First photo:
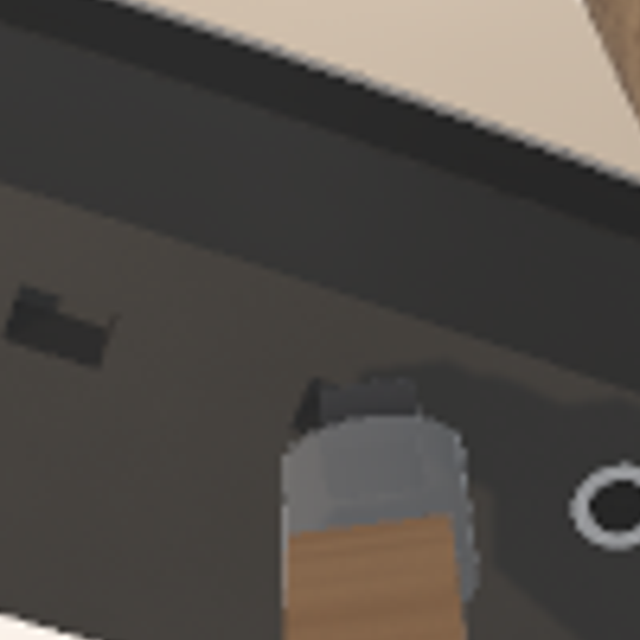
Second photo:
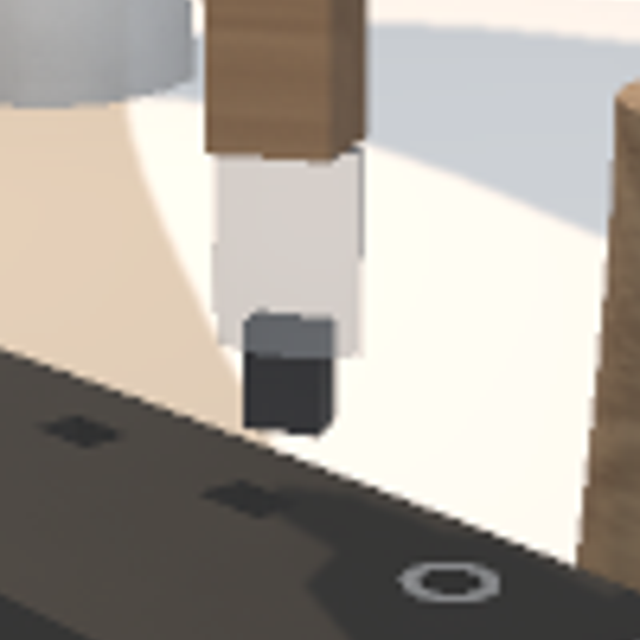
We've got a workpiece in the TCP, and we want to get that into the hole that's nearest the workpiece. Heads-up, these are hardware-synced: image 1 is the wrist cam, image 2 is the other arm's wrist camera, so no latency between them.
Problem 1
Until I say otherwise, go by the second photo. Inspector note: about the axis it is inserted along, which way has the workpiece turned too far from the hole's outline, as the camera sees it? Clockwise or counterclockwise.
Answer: counterclockwise
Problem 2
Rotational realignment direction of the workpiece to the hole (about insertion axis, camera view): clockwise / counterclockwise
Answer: clockwise
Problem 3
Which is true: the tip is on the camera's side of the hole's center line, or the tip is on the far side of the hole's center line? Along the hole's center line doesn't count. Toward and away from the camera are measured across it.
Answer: Far side
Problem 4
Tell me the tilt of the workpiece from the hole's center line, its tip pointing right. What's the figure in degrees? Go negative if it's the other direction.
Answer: 0.0
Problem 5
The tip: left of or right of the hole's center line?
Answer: Right
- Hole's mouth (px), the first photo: x=347, y=418
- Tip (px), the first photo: x=370, y=405
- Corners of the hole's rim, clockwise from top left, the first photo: x=311, y=376, x=406, y=407, x=383, y=459, x=289, y=429
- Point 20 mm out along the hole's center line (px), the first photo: x=350, y=517
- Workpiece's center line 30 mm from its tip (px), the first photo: x=378, y=566
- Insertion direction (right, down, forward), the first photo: [-0.06, -0.55, 0.83]
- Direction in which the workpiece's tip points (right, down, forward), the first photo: [-0.06, -0.55, 0.83]
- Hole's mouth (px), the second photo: x=250, y=499
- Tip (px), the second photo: x=288, y=426
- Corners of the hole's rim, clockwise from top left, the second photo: x=197, y=493, x=241, y=479, x=303, y=504, x=259, y=519
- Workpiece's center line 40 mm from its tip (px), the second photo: x=287, y=92
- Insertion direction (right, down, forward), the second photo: [0.03, 0.86, 0.51]
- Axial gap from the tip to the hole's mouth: 7.7 mm
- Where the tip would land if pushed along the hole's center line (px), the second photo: x=288, y=486
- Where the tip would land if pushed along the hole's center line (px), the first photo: x=368, y=370
